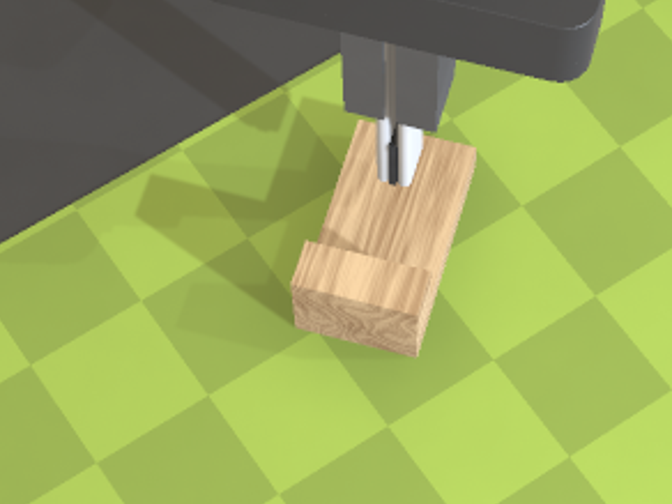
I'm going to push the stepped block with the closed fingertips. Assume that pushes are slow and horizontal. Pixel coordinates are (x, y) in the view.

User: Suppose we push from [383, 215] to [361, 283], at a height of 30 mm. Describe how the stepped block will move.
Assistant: It slides along with almost no turn.
